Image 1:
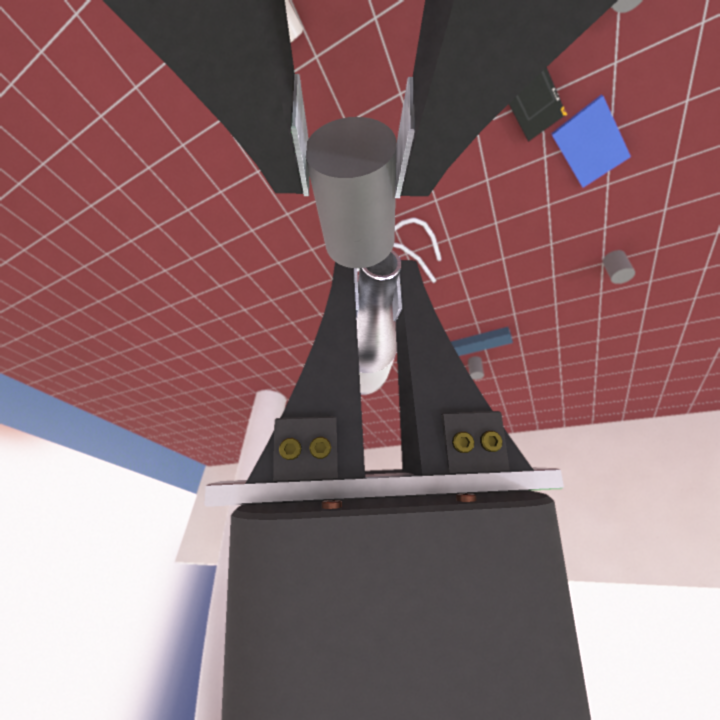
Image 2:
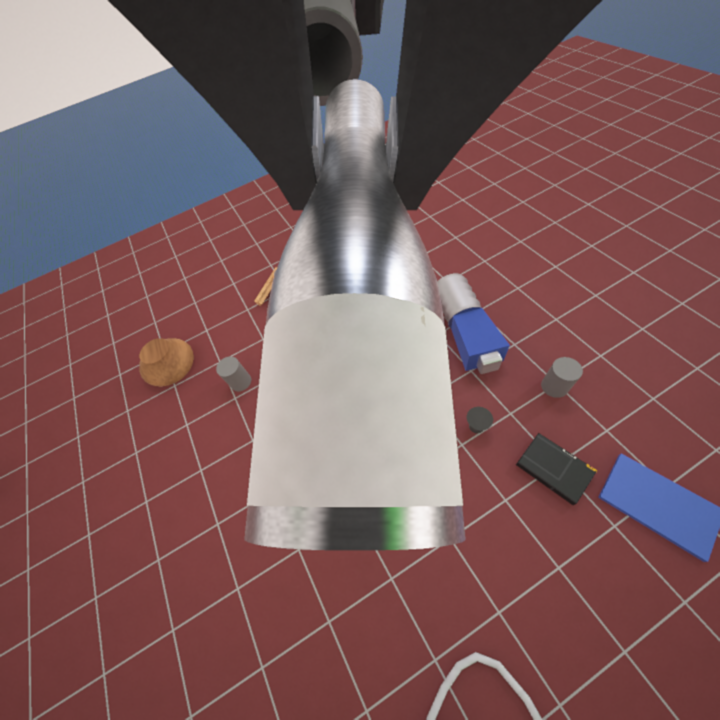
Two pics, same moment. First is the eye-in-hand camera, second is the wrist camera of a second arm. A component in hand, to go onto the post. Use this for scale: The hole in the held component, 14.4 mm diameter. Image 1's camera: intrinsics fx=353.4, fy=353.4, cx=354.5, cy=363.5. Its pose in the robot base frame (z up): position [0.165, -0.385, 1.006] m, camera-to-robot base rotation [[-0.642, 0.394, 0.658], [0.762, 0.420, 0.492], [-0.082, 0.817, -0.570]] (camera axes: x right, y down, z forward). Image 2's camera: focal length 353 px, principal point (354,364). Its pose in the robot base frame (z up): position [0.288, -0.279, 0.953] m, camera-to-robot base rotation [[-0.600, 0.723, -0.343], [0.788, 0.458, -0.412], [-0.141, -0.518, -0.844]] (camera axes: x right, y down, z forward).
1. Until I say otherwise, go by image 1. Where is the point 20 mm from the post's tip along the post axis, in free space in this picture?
(390,211)
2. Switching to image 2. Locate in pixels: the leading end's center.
(321,62)
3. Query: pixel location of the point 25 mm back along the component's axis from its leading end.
(310,2)
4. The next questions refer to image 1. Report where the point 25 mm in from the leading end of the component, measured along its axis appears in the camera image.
(351,157)
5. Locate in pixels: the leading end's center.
(359,241)
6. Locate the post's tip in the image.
(380,262)
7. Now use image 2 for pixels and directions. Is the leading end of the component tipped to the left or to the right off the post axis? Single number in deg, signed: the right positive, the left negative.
8.2
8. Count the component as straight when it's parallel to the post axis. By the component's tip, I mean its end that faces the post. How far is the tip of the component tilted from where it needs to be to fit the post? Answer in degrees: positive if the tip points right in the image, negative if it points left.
+8.2°
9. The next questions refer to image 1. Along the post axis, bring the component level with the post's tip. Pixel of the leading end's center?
(357,269)
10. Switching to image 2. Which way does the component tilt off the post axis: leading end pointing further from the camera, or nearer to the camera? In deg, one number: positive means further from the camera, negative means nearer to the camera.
-1.3
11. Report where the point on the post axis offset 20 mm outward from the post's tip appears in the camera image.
(354,55)
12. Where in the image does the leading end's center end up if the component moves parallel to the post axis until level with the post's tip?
(319,97)
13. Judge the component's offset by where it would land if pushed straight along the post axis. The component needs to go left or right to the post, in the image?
Right
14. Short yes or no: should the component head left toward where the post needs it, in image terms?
No
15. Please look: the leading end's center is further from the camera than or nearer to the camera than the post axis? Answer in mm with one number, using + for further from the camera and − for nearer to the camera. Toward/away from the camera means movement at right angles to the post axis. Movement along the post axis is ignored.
-2.3
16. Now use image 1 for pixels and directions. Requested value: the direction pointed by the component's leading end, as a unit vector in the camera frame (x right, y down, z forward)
[0.09, 0.41, 0.91]
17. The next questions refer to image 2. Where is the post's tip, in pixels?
(354,111)
